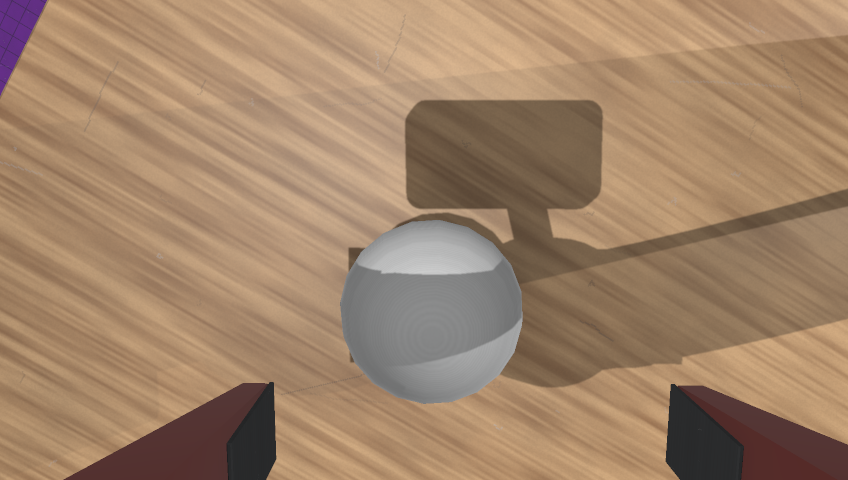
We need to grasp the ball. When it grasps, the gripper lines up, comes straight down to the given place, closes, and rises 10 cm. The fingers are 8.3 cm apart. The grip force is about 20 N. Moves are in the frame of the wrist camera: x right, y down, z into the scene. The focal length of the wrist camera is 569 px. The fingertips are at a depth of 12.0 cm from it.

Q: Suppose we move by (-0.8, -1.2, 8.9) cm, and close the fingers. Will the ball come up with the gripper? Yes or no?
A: Yes

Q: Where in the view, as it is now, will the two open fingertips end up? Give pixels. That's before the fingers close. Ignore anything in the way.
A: (317, 311) and (543, 312)

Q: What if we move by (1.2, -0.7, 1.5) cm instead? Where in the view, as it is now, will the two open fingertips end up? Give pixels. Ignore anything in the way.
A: (342, 371) and (692, 373)

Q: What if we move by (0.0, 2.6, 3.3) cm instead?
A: (307, 476) and (614, 478)

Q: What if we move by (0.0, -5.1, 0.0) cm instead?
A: (275, 178) and (667, 179)

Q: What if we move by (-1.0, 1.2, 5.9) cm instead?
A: (293, 400) and (556, 402)

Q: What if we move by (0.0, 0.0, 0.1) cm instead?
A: (276, 419) and (665, 421)
